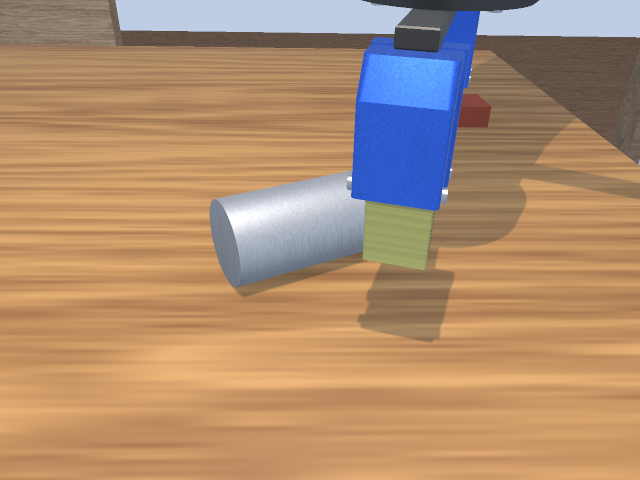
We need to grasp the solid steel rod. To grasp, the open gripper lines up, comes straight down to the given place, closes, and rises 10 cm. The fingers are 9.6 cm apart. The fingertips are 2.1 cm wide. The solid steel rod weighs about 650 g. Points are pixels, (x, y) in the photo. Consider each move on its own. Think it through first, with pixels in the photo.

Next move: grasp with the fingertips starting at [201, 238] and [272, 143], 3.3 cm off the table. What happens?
Way in: clear.
The fingers overlap it by 0.4 cm from their tips.
They meet a corner or a slope.
That's too steep for friction to hold.
Answer: It slips out of the fingers as they lift.

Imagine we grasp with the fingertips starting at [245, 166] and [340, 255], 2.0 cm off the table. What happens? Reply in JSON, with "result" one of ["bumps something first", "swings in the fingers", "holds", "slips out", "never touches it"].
Way in: clear.
The fingers overlap it by 1.7 cm from their tips.
Width at the pads: 3.6 cm
Once gripped, the pads press on it about 10° from head-on.
Weight: about 650 g
Center of mass: [306, 223], 0.1 cm horizontally from the middle of where it's gripped
The pads can hold that.
Answer: {"result": "holds"}

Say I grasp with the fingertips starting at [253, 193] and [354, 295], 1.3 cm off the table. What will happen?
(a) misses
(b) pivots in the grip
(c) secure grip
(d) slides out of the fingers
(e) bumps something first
Way in: clear.
The fingers overlap it by 2.5 cm from their tips.
Width at the pads: 3.7 cm
Once gripped, the pads press on it head-on.
Weight: about 650 g
Center of mass: [306, 223], 0.5 cm horizontally from the middle of where it's gripped
The pads can hold that.
Answer: c

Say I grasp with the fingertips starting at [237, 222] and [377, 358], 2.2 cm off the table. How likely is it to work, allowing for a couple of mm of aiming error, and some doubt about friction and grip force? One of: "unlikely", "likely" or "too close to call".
Way in: a finger hits the solid steel rod at [214, 199].
Answer: unlikely

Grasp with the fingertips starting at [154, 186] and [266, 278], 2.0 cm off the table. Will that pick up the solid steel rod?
Way in: clear.
The fingers overlap it by 1.7 cm from their tips.
They meet a corner or a slope.
That's too steep for friction to hold.
Answer: No.

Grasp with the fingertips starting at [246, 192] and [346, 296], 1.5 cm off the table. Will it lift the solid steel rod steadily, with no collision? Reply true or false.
Way in: clear.
The fingers overlap it by 2.3 cm from their tips.
Width at the pads: 3.7 cm
Once gripped, the pads press on it head-on.
Weight: about 650 g
Center of mass: [306, 223], 0.9 cm horizontally from the middle of where it's gripped
The pads can hold that.
Answer: true
